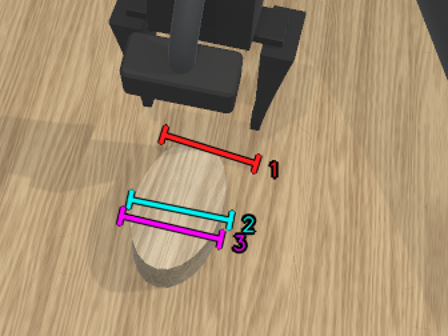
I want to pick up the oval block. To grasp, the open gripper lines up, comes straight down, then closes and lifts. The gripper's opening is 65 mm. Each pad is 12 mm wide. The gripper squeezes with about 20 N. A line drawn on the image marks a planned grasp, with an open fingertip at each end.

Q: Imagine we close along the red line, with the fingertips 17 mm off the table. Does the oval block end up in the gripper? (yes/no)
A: no
